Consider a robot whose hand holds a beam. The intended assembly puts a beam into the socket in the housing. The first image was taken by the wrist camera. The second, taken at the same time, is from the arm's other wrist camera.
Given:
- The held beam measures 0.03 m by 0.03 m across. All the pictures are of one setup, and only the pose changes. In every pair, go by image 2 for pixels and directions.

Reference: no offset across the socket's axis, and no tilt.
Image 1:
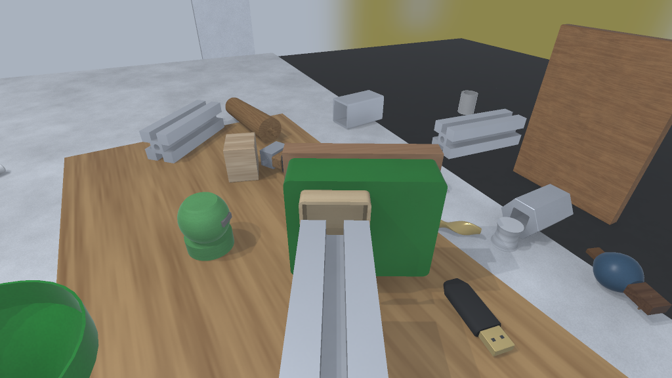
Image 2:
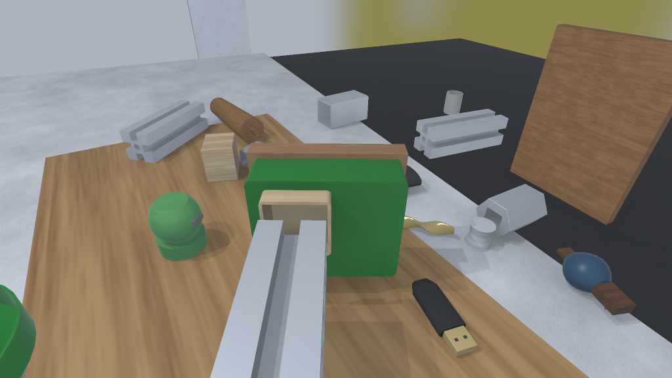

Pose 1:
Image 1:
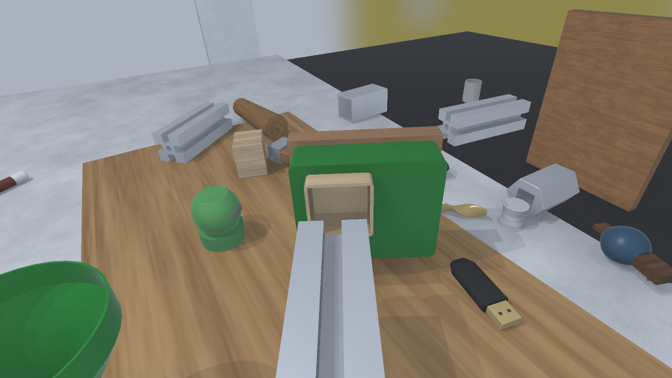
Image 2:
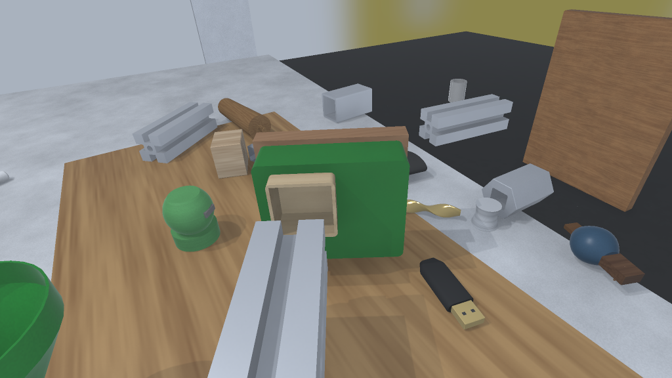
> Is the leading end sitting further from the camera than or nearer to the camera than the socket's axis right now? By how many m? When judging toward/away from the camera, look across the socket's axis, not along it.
0.0039 m further
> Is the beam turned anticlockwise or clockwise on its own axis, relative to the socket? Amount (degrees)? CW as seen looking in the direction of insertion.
0 deg
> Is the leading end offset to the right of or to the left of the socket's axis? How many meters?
0.0021 m left
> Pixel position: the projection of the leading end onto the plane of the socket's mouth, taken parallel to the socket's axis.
[297, 217]
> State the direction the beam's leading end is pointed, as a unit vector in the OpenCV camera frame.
[0.00, -0.55, 0.84]
